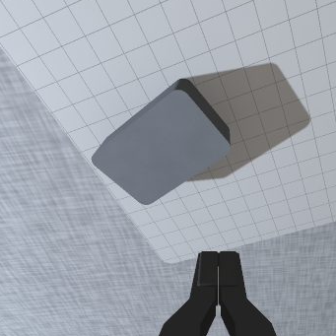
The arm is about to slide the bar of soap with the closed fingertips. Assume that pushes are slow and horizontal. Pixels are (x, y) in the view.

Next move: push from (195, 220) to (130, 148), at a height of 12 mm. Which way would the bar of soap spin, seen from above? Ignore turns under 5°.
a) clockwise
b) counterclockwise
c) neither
a
